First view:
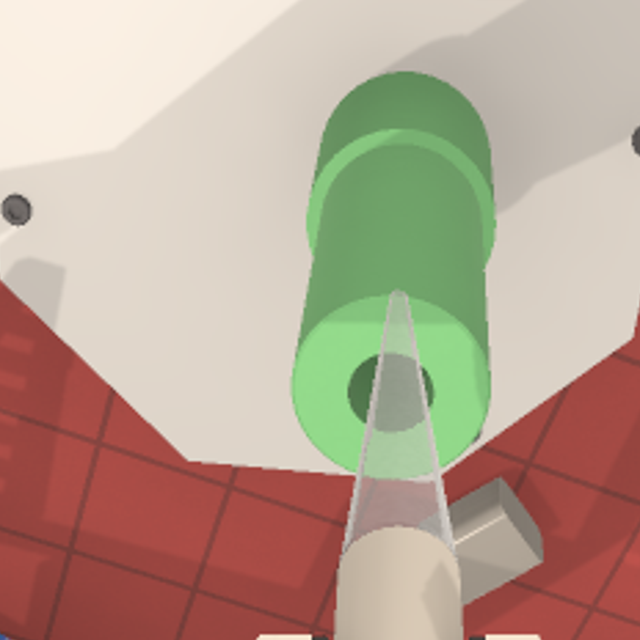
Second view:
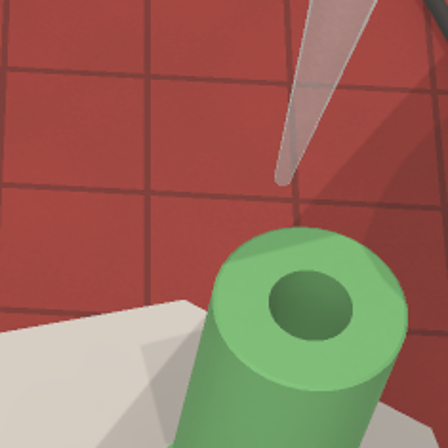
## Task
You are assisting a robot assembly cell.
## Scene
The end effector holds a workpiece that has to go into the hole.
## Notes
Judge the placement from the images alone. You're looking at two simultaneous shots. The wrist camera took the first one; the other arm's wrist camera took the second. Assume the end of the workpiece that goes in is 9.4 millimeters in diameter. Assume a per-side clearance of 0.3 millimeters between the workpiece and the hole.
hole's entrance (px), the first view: (390, 393)
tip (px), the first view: (398, 298)
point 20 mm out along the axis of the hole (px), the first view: (385, 481)
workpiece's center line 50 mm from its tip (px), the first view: (398, 565)
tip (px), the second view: (282, 179)
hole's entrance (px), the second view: (310, 305)
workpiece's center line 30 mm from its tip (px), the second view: (337, 15)
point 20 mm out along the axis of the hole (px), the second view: (343, 207)
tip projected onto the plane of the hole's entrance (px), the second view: (273, 210)
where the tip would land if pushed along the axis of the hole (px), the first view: (400, 274)
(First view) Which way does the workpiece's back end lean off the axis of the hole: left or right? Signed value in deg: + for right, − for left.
+1
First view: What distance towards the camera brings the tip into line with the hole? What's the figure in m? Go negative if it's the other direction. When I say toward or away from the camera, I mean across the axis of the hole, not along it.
-0.0141
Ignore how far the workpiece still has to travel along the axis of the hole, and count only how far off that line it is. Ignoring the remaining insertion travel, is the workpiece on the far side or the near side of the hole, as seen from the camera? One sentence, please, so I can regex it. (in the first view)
It is on the near side.
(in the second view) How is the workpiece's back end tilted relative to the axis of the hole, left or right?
right
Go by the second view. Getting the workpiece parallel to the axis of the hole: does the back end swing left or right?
left
